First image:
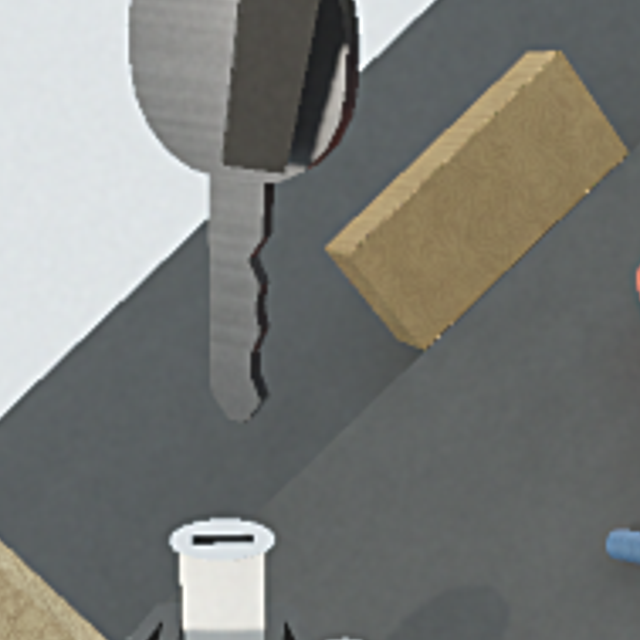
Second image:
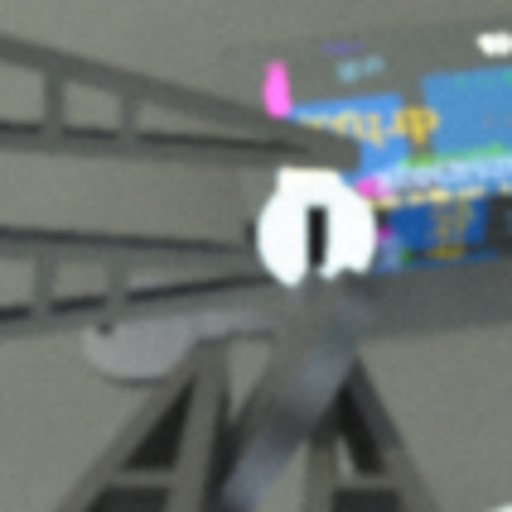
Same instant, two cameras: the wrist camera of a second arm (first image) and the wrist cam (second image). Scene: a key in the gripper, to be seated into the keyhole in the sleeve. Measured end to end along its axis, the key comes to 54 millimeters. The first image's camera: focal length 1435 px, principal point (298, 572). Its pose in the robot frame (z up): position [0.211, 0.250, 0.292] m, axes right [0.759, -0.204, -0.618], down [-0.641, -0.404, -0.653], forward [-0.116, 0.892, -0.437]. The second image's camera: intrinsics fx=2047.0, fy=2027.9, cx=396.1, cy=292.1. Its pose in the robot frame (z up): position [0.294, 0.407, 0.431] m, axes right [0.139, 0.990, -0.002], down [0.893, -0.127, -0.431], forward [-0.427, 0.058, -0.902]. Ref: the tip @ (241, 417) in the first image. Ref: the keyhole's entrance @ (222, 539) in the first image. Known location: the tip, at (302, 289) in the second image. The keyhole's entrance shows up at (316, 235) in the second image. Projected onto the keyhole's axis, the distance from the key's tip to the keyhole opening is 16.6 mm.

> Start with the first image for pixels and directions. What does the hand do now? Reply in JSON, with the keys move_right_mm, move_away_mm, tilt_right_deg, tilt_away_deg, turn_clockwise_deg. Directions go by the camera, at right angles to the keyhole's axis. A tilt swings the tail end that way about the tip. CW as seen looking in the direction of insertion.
{"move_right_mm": -2.5, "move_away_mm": 2.3, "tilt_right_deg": -1, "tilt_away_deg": 5, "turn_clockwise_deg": -32}
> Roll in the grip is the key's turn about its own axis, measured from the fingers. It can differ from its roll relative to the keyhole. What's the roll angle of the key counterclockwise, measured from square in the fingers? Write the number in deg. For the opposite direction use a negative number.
-32
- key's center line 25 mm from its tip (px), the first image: (241, 206)
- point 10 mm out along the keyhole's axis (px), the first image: (221, 464)
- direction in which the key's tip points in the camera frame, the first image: [-0.02, 0.87, 0.48]
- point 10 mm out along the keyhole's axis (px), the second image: (321, 253)
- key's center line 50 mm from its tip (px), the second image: (278, 431)
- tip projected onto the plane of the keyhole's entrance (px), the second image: (296, 255)
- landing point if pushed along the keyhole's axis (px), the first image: (243, 546)
